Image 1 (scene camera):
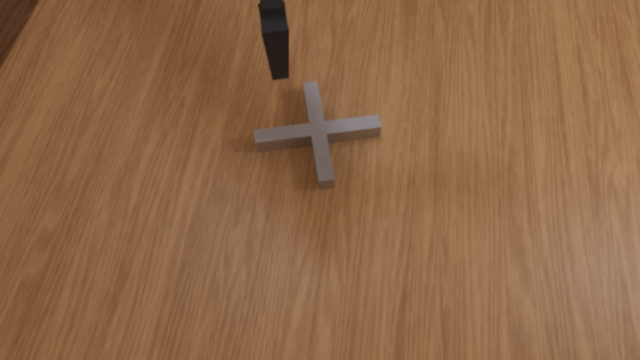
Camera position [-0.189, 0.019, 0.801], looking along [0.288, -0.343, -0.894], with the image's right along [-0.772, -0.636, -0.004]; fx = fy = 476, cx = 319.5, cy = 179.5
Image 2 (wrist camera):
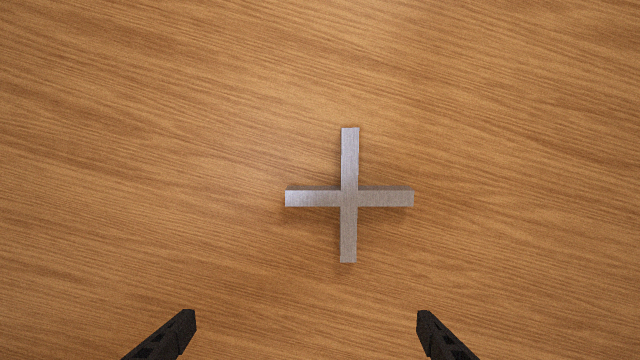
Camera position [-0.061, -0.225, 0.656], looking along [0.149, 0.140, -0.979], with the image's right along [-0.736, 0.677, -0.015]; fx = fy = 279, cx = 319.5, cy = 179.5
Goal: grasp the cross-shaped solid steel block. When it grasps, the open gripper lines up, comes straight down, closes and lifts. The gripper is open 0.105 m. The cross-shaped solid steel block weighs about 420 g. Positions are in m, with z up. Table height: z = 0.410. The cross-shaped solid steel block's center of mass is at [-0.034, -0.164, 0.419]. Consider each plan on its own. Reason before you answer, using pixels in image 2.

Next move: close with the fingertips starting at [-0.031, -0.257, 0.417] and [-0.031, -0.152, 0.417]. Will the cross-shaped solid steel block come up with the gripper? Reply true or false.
Open fingertips: [272, 118] and [355, 206]
Their height above the table: 0.007 m
Way in: a finger hits the cross-shaped solid steel block at [357, 210].
Answer: false

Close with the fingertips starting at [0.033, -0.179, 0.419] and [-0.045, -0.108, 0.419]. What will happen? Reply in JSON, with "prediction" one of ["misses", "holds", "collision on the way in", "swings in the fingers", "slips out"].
Open fingertips: [282, 232] and [398, 232]
Their height above the table: 0.009 m
Way in: clear.
The fingers overlap it by 0.009 m from their tips.
Width at the pads: 0.014 m
Once gripped, the pads press on it head-on.
Weight: about 420 g
Center of mass: [348, 195], 0.035 m horizontally from the middle of where it's gripped
The pads can hold that.
Answer: {"prediction": "holds"}

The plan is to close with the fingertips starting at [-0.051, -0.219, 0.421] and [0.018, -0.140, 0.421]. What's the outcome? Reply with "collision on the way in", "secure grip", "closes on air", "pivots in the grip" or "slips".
Open fingertips: [320, 136] and [323, 252]
Their height above the table: 0.011 m
Way in: clear.
The fingers overlap it by 0.007 m from their tips.
Width at the pads: 0.013 m
Once gripped, the pads press on it head-on.
Weight: about 420 g
Center of mass: [348, 195], 0.023 m horizontally from the middle of where it's gripped
The pads can hold that.
Answer: secure grip

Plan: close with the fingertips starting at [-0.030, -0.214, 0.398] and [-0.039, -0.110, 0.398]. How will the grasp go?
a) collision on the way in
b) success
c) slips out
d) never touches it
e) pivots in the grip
Open fingertips: [307, 153] and [387, 226]
Their height above the table: -0.012 m
Way in: a finger hits the table at [395, 227].
Answer: a
